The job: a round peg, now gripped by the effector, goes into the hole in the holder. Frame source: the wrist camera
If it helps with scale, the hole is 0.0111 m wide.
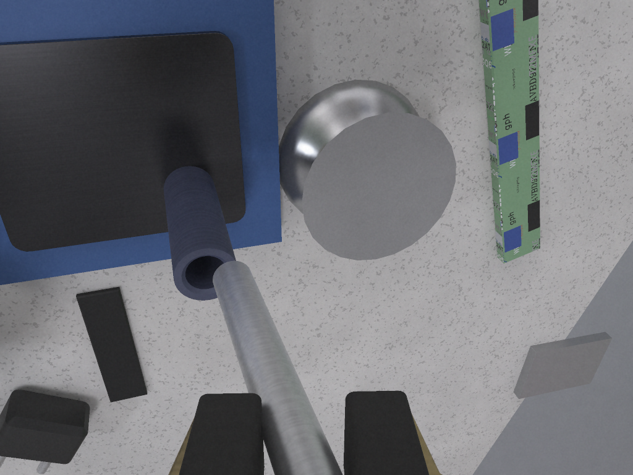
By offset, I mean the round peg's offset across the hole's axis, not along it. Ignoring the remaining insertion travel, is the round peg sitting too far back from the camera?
No.
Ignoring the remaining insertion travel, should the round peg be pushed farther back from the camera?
Yes.
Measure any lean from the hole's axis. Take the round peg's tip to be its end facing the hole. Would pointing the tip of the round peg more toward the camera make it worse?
No
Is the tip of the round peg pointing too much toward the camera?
No
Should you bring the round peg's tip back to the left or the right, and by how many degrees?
The right, 3°
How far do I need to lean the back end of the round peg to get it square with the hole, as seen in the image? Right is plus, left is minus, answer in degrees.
-3°
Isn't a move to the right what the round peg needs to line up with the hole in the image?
No
